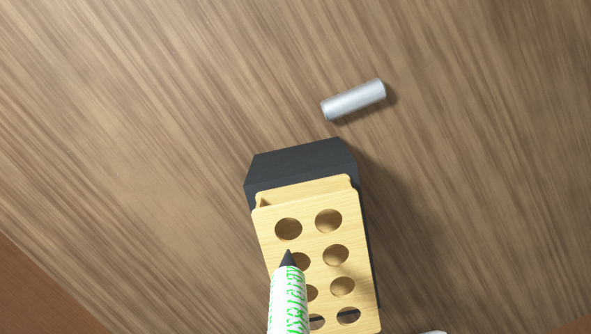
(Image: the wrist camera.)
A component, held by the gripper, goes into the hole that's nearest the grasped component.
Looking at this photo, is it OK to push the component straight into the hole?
Yes. It's lined up and straight, so slide it straight in.

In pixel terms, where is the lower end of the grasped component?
[288, 250]

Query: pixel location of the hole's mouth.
[288, 229]

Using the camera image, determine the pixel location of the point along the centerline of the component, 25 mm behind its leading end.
[288, 276]

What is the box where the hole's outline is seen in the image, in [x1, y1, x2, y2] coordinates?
[274, 217, 302, 242]

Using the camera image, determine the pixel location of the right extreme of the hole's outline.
[302, 229]

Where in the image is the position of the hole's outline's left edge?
[274, 230]

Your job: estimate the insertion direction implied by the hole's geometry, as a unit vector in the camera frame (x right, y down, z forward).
[-0.03, -0.32, 0.95]

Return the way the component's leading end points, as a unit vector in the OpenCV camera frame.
[-0.03, -0.32, 0.95]

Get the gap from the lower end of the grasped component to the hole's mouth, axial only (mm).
24.8

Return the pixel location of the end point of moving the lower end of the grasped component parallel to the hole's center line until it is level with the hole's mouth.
[288, 230]
